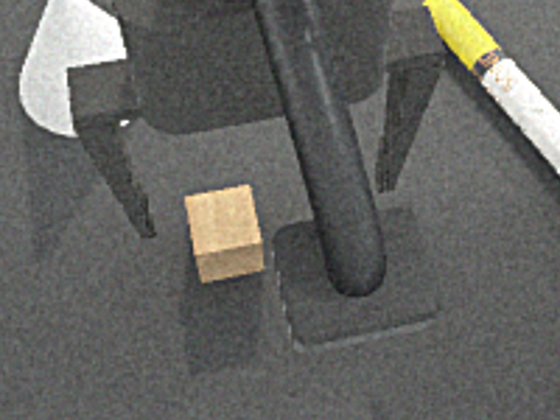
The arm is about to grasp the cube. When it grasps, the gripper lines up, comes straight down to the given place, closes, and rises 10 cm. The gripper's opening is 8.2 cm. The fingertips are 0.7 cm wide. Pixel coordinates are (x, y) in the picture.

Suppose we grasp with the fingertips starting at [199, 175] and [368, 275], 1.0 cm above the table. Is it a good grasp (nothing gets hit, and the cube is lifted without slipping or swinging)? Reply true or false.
false
